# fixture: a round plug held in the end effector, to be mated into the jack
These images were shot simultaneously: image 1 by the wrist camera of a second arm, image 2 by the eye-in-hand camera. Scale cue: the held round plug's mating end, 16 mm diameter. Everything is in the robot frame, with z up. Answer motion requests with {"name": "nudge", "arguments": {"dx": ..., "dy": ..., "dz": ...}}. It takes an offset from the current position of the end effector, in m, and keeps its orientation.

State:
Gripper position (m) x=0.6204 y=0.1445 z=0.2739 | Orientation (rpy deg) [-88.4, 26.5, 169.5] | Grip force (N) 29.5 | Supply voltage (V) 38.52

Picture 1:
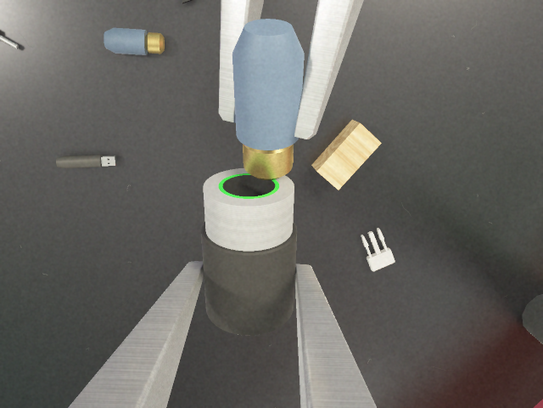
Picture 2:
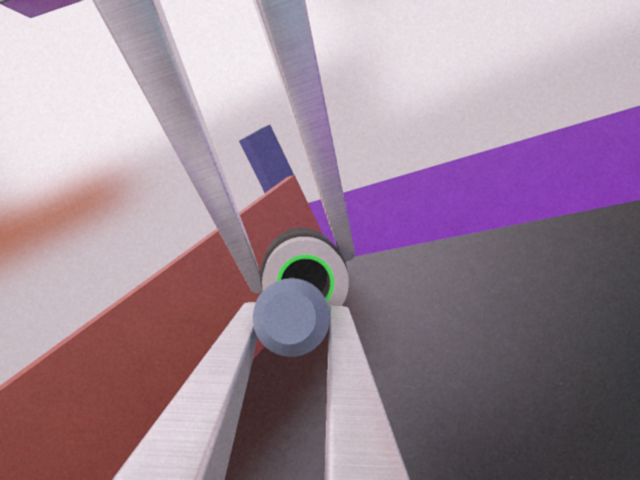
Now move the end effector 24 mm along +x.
{"name": "nudge", "arguments": {"dx": 0.0240, "dy": 0.0000, "dz": 0.0000}}
